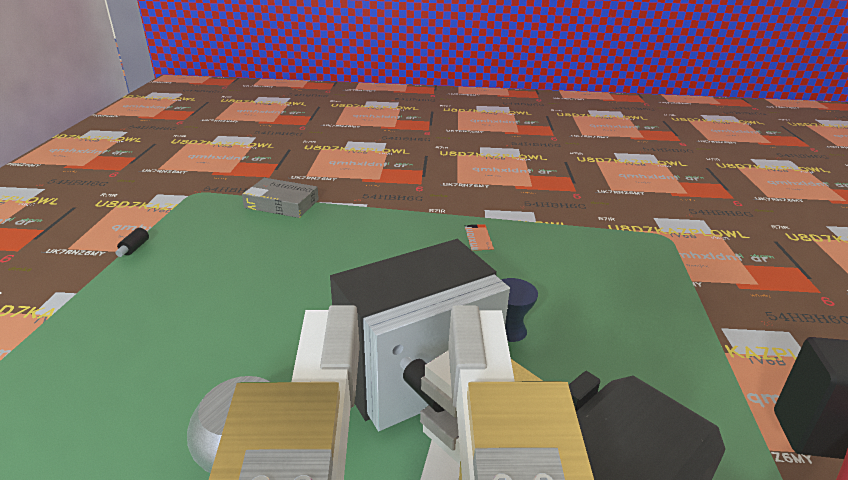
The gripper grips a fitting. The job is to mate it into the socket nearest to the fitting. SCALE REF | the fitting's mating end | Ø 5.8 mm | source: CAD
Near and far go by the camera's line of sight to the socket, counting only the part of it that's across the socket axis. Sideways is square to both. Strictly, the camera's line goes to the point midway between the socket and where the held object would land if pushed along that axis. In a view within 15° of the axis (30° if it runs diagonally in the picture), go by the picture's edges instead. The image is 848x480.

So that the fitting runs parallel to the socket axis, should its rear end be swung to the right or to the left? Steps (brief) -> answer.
Tip at (405, 361)
10 mm back along its center line: (417, 373)
If it were straight, that would be at (415, 375)
The difference has a component of 2.6 px to the right
At about 2.25 px/mm, that's 2.6 / 2.25 = 1.2 mm
Its rear end leans asin(1.2 / 10) = 7° that way, so its tip points to the left
So: left
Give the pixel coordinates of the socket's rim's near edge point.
(395, 346)
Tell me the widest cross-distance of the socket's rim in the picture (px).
13
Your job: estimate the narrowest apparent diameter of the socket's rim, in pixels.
8
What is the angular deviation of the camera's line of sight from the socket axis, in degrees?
49
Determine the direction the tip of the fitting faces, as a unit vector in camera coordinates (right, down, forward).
[-0.59, -0.39, 0.71]
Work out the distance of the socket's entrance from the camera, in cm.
27.2 cm
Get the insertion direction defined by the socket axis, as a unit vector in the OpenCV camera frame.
[-0.50, -0.46, 0.73]
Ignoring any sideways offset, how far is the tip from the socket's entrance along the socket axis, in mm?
10.6 mm
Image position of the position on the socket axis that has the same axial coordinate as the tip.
(408, 363)
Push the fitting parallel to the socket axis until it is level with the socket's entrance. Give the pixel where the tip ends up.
(394, 347)
